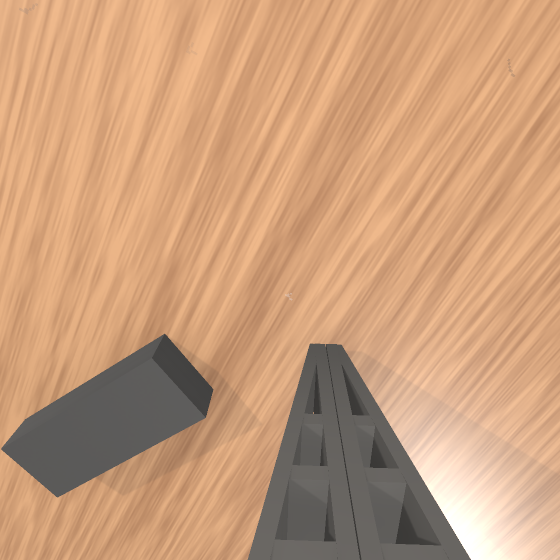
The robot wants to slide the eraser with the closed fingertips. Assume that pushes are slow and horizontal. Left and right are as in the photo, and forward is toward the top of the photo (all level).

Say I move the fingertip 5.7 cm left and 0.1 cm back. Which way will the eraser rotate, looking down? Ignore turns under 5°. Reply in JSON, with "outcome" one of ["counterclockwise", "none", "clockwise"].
{"outcome": "counterclockwise"}

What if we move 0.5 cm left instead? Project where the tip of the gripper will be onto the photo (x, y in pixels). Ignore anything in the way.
(304, 364)
